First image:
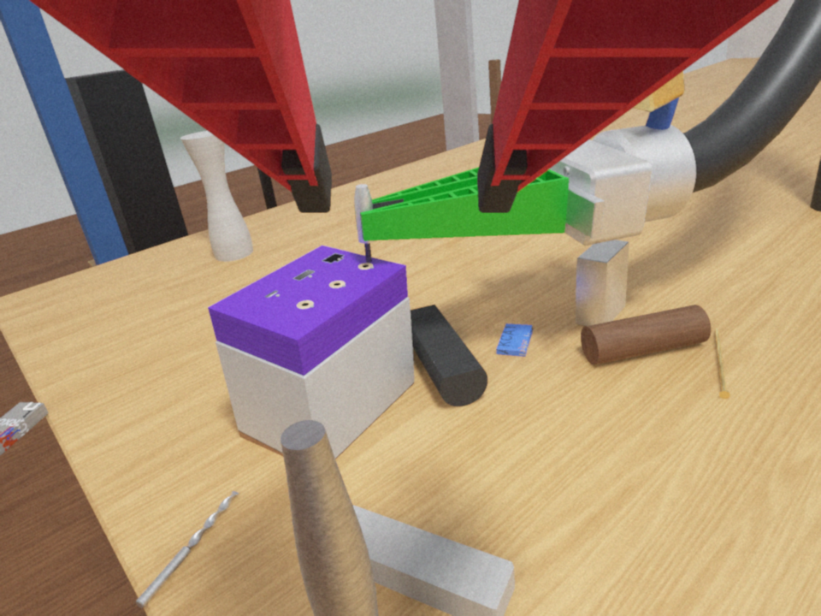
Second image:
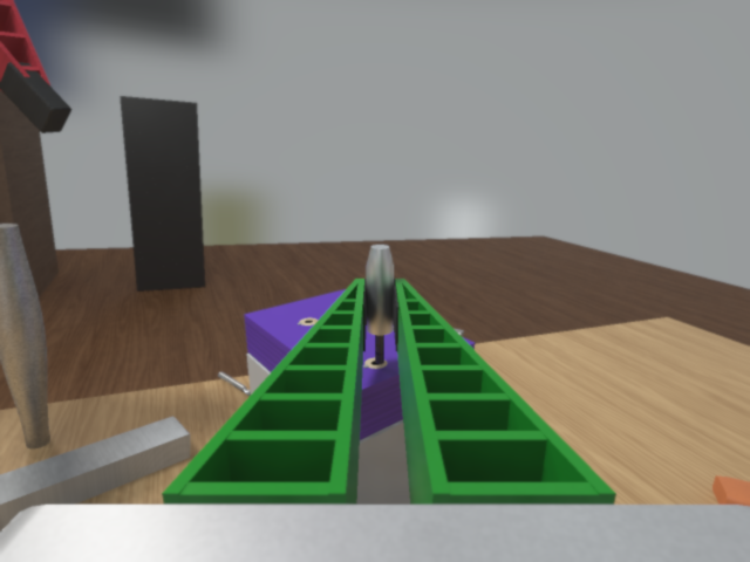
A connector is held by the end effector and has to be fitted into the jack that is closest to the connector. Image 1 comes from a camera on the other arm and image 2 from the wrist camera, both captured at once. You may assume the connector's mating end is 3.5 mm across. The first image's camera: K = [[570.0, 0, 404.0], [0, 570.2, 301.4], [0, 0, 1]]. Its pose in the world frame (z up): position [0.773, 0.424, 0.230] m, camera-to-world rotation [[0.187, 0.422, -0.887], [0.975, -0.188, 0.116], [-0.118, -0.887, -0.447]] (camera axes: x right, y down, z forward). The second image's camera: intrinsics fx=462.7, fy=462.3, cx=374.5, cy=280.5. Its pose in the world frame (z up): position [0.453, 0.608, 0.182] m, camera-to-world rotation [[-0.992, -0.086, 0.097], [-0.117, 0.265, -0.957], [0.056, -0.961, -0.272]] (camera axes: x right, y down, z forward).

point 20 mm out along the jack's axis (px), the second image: (376, 315)
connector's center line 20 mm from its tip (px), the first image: (365, 230)
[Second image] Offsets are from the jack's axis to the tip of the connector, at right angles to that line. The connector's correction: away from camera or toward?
Away from the camera.
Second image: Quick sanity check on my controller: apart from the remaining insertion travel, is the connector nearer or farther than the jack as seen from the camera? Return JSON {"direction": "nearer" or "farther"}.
{"direction": "nearer"}
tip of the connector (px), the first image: (369, 262)
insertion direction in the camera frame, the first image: [0.06, 0.87, 0.48]
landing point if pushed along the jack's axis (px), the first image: (369, 264)
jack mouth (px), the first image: (365, 266)
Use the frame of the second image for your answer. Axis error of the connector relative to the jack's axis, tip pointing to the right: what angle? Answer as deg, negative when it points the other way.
0
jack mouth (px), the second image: (376, 363)
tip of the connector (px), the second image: (379, 363)
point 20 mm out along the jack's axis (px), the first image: (362, 234)
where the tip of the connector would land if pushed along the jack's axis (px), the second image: (379, 366)
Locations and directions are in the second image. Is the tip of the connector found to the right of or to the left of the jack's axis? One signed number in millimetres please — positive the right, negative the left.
1.4
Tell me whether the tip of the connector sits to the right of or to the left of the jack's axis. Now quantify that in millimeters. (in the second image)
1.4 mm right
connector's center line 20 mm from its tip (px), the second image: (379, 314)
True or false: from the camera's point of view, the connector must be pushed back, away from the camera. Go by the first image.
False
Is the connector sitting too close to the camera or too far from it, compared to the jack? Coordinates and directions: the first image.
Too far
